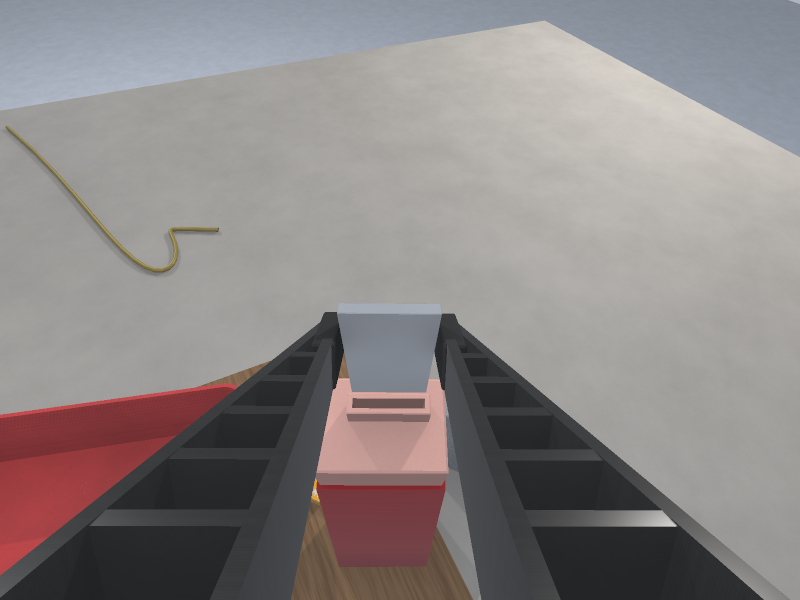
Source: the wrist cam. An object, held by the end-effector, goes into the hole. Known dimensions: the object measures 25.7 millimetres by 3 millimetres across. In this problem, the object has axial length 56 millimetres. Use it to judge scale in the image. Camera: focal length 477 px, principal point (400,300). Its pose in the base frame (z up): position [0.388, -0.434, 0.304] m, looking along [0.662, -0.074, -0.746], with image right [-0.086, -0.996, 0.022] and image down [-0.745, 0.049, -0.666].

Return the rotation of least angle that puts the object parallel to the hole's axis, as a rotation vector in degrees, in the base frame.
[0, 0, 0]
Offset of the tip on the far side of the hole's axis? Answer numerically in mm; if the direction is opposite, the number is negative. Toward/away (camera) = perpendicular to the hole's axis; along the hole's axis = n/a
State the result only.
2
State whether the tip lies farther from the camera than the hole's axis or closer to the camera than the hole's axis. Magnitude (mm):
farther, 2 mm
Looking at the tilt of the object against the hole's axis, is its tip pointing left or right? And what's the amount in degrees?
0 degrees
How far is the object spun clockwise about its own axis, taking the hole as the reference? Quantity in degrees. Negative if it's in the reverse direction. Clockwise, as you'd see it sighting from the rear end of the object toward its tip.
0
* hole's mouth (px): (388,403)
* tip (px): (389,388)
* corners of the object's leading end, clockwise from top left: (352,383), (425,384), (426,392), (351,392)
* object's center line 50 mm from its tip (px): (389,320)
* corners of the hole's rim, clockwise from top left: (352,398), (424,398), (425,408), (352,408)
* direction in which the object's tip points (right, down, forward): [-0.02, 0.51, 0.86]
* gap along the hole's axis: 9 mm
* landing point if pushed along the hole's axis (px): (389,396)
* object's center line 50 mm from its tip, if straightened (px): (389,320)
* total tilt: 0 degrees
